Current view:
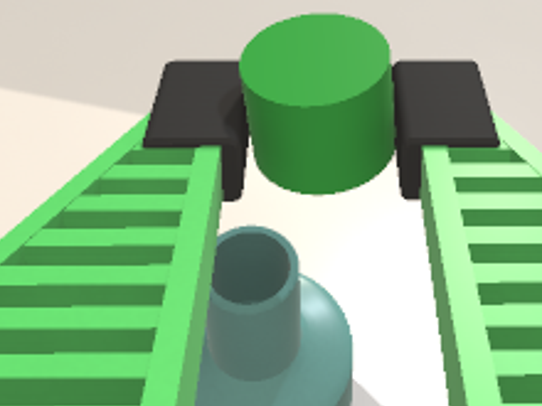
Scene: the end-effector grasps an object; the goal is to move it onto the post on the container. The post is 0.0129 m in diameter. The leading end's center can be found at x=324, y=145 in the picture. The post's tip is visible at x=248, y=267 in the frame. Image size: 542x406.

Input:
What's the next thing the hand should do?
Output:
Swing the object's rear end 4° right and 10° to the near side, pivoting on its leading end. Move the object 10 mm left and 8 mm to the near side. Then guide it straight on.
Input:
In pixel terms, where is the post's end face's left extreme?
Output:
x=198, y=270
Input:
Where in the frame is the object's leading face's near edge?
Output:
x=328, y=196
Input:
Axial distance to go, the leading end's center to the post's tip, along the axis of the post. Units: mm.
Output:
14 mm
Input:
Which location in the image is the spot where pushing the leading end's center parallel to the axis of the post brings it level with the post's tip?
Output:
x=324, y=211
